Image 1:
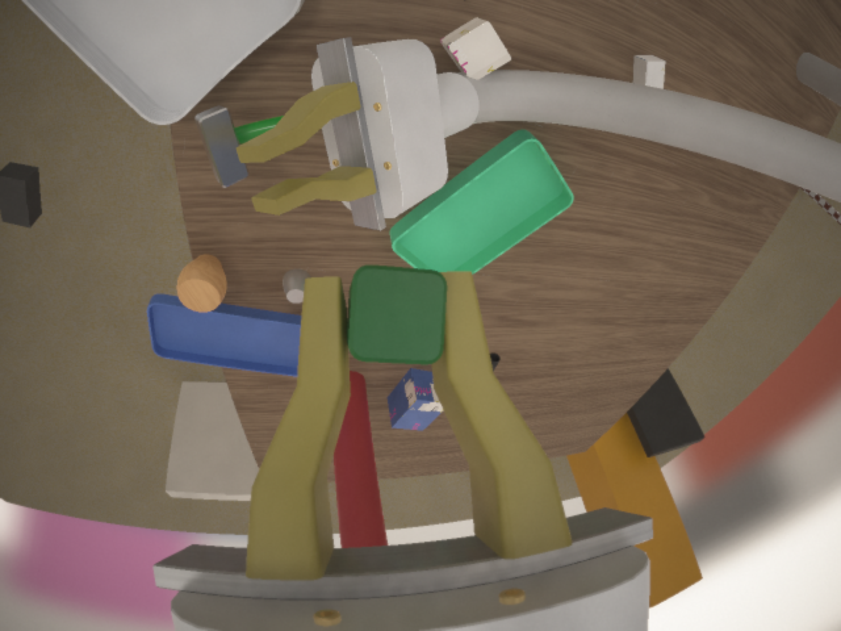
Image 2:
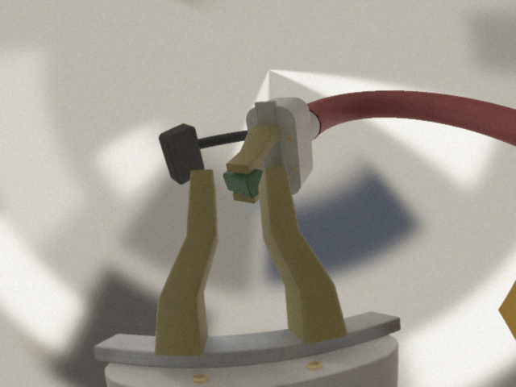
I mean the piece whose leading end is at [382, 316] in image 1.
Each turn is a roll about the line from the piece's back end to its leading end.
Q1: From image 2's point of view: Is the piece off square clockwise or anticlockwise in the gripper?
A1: anticlockwise

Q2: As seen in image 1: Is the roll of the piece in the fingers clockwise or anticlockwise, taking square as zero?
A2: clockwise

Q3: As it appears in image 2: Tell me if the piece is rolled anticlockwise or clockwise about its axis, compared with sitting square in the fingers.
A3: anticlockwise

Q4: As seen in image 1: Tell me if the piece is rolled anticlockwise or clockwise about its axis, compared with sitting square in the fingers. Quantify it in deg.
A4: 7 deg clockwise
